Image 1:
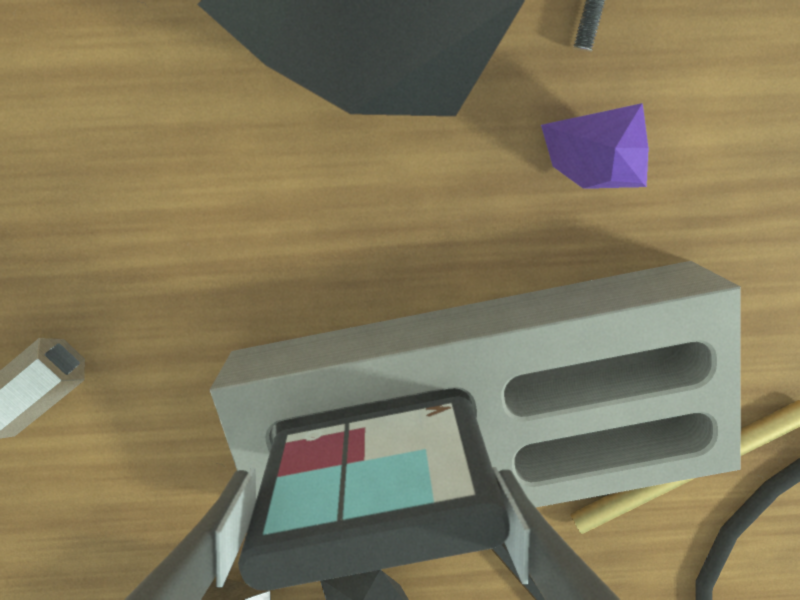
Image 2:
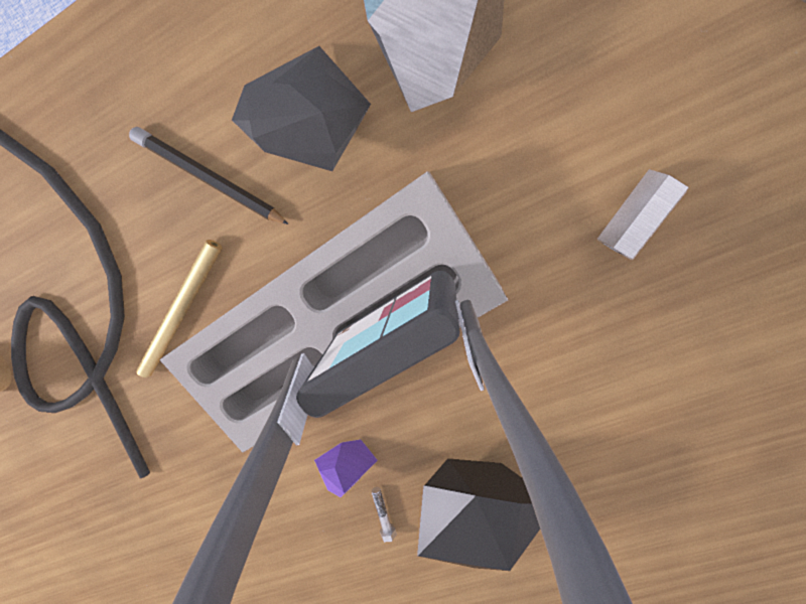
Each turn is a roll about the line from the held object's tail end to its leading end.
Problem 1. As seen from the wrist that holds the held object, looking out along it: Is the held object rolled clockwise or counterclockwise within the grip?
counterclockwise
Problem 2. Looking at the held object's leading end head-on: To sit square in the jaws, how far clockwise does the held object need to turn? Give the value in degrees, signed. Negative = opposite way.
-12
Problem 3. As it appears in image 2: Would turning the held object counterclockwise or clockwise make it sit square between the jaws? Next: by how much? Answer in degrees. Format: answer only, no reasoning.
clockwise, 12°
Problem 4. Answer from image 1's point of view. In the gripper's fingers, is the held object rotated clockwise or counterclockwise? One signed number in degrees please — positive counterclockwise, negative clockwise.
12
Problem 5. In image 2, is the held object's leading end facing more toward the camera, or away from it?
away
